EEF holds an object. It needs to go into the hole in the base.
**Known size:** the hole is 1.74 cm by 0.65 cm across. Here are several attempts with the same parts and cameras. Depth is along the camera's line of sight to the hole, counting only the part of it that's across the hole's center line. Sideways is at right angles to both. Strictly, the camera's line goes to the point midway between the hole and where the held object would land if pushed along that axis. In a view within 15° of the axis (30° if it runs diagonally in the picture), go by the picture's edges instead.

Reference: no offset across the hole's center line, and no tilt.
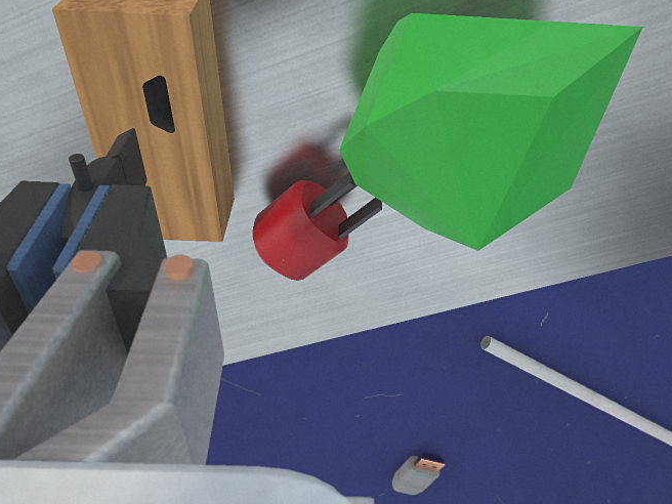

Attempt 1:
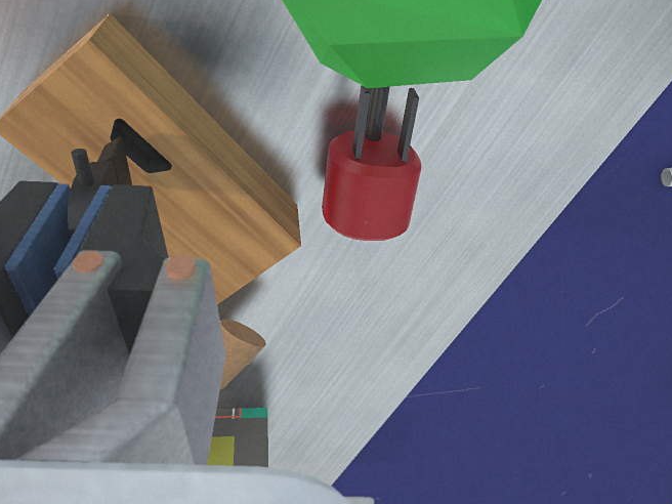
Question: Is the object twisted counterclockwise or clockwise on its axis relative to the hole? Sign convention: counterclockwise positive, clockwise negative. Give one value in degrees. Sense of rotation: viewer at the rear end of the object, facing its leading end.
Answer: -38
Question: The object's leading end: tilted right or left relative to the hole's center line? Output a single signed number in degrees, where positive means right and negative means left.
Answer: 0
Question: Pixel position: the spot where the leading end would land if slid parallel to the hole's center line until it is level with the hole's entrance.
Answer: [121, 158]

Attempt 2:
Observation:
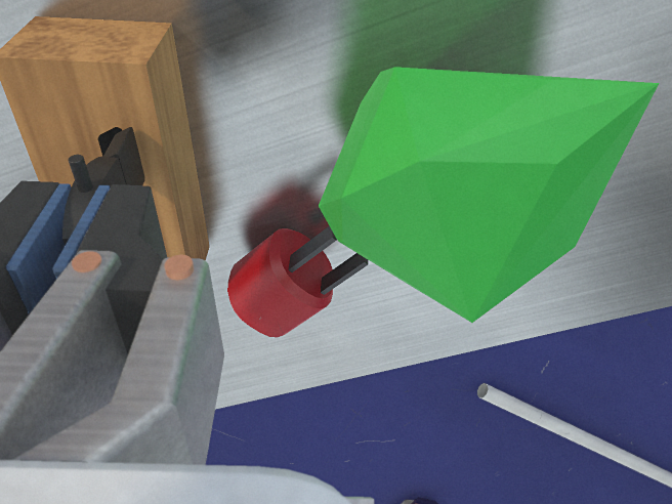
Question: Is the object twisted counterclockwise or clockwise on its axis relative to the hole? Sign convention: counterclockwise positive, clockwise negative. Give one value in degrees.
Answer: 0
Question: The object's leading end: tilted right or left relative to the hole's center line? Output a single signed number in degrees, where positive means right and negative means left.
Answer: -1
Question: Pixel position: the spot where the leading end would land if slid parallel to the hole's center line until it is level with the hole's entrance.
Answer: [130, 151]

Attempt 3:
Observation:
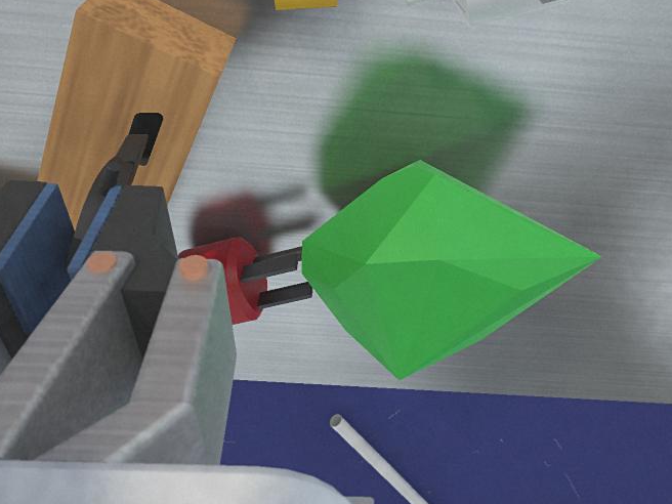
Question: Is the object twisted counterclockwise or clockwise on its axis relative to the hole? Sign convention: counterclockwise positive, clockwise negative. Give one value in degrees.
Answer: 0
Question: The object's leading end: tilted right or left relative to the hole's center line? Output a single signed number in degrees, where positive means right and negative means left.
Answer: 0
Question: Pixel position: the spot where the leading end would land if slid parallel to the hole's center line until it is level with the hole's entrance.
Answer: [142, 134]

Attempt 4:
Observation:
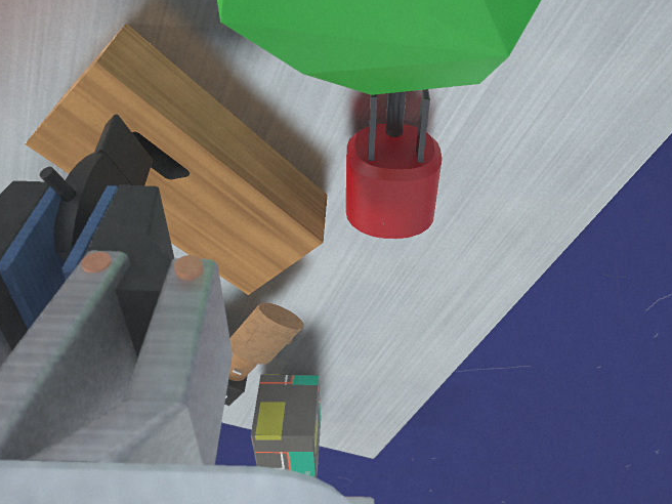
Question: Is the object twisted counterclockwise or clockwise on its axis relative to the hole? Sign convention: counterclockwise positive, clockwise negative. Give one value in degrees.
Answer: -27
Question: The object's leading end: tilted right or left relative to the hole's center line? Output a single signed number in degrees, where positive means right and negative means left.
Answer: -6
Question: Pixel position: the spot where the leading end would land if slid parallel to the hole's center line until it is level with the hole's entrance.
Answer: [138, 119]

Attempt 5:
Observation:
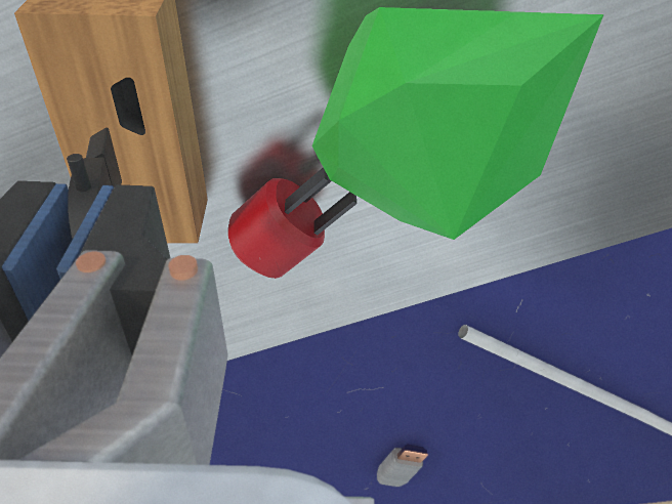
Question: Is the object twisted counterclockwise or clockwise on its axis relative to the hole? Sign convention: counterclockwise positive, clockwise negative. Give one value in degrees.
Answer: -1
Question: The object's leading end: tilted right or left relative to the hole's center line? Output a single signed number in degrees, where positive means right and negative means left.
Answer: -8
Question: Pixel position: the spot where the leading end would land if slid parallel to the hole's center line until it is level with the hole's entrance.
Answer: [128, 106]

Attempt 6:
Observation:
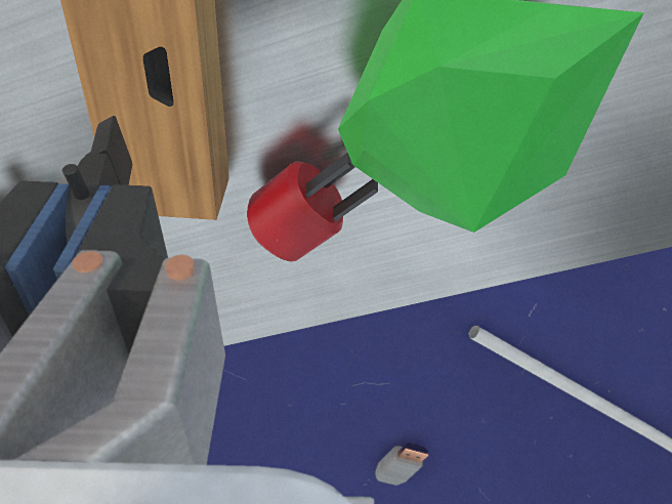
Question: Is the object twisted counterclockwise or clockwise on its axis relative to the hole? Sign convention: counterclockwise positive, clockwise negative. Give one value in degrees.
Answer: 3
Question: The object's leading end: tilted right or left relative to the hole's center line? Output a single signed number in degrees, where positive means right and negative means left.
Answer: -11
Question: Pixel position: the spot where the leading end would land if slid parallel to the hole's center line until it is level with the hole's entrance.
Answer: [148, 81]

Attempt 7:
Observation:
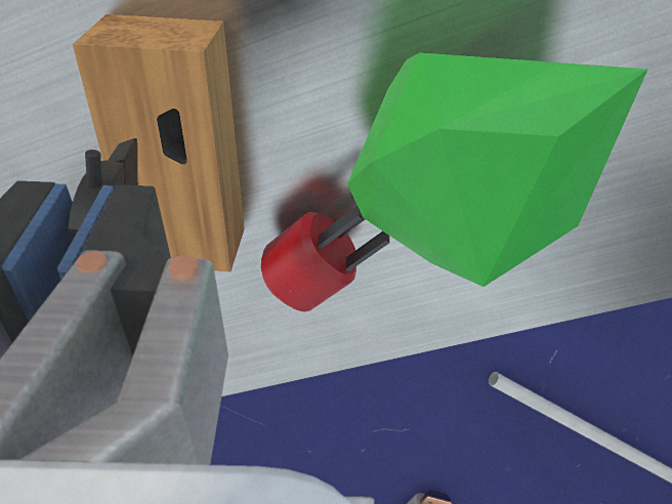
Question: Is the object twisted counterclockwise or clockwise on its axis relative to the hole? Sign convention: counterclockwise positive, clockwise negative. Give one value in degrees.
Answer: -9
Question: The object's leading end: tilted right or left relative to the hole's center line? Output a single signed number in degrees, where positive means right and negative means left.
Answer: -2
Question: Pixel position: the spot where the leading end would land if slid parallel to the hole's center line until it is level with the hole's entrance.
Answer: [156, 122]
